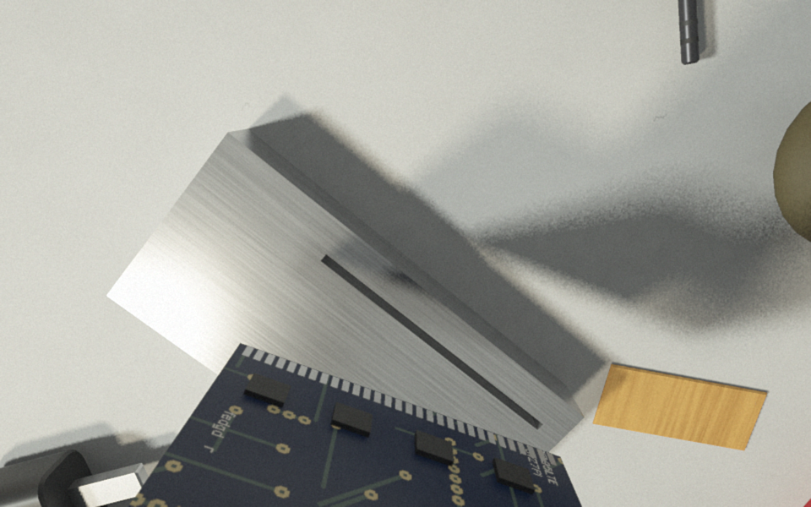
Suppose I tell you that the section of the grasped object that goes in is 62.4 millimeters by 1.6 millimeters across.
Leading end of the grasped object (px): [403, 404]
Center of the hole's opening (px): [436, 345]
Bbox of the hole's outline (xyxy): [323, 256, 540, 428]
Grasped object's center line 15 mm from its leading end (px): [402, 453]
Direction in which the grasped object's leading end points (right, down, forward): [0.00, -0.26, 0.97]
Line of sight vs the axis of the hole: 24 degrees
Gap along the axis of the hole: 22.6 mm
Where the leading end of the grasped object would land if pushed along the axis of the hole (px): [403, 351]
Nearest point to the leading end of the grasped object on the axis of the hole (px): [442, 397]

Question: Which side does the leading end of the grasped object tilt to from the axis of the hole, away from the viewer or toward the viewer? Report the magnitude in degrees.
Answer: 0 degrees

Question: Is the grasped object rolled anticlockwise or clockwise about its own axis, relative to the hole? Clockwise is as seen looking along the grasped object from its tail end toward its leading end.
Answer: Anticlockwise

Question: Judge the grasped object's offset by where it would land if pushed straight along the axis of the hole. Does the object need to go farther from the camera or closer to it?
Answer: Closer to the camera, by 0.9 mm.

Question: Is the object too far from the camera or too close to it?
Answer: Too far from the camera, by 0.9 mm.
